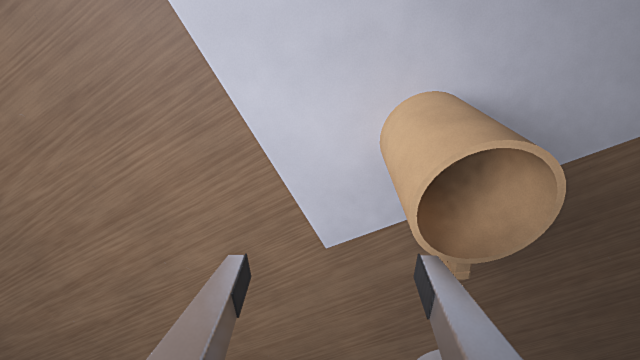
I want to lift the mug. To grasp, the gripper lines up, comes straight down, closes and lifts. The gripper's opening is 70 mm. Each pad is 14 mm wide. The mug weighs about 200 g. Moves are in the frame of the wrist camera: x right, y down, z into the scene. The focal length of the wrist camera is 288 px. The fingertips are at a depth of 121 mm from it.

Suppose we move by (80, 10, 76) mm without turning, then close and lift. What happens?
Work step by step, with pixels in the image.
Open fingertips: (391, 247) and (495, 247)
Their height above the table: 54 mm
Way in: clear.
The fingers overlap it by 27 mm from their tips.
Width at the pads: 12 mm
Once gripped, the pads press on it head-on.
Weight: about 200 g
Center of mass: (444, 170), 51 mm horizontally from the middle of where it's gripped
The pads can hold that.
Answer: It's held firmly, and lifts cleanly.

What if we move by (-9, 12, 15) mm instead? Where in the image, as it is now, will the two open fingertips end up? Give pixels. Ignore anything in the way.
(237, 281) and (384, 282)

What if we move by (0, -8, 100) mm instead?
(281, 216) and (372, 216)

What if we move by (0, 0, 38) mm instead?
(266, 244) and (392, 244)

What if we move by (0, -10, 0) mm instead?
(249, 241) and (415, 240)
